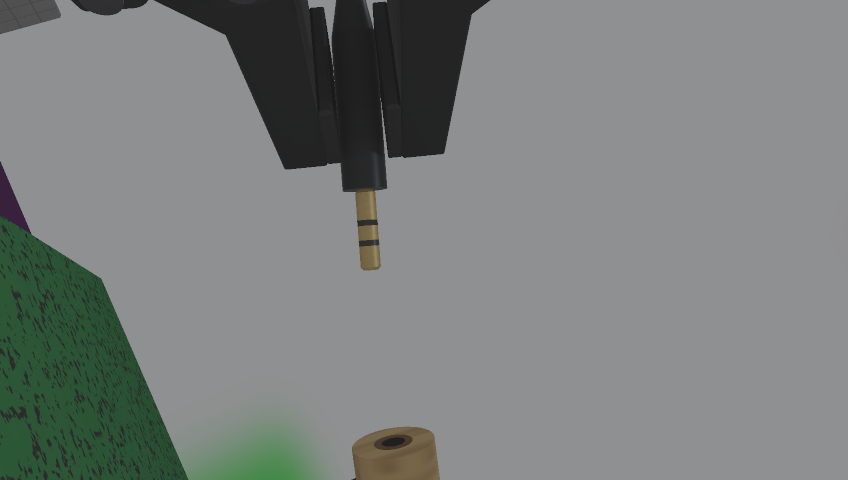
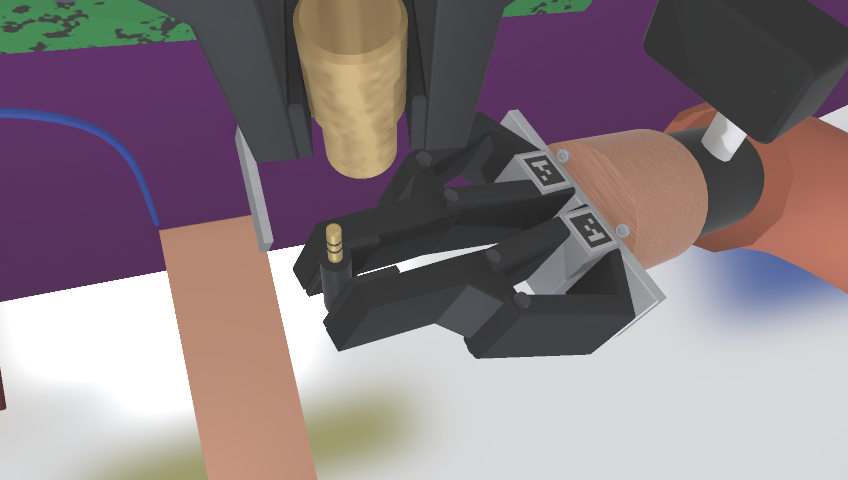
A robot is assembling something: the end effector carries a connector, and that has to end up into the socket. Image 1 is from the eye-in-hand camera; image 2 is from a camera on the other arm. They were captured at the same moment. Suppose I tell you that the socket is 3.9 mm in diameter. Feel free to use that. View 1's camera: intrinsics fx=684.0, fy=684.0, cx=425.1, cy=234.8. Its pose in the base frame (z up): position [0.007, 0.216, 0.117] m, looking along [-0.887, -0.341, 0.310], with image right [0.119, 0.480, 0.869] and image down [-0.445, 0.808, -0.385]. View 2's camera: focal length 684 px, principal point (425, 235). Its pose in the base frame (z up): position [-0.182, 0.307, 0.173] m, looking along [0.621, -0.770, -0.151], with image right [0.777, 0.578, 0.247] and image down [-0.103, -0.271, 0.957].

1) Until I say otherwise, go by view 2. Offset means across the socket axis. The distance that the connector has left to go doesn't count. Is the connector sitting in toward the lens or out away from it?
in
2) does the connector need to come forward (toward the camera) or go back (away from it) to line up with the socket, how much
back, 3 mm
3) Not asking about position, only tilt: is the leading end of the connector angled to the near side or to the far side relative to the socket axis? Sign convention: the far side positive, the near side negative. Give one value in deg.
+4.7
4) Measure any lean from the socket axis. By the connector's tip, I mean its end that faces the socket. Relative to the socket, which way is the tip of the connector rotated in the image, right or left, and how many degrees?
Right, 3.3 degrees
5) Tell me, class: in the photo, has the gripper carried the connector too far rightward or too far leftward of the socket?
It has carried it too far leftward.
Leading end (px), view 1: (371, 270)
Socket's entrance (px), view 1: (393, 442)
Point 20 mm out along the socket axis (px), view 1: (377, 322)
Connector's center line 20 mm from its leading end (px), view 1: (362, 155)
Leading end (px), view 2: (333, 228)
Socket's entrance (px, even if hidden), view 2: (361, 147)
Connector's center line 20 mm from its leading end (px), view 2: (336, 268)
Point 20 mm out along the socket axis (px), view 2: (365, 196)
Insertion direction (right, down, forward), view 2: [0.04, -0.42, -0.91]
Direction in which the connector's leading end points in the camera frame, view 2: [0.08, -0.49, -0.87]
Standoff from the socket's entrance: 28 mm
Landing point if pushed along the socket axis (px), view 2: (321, 166)
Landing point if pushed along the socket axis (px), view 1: (391, 424)
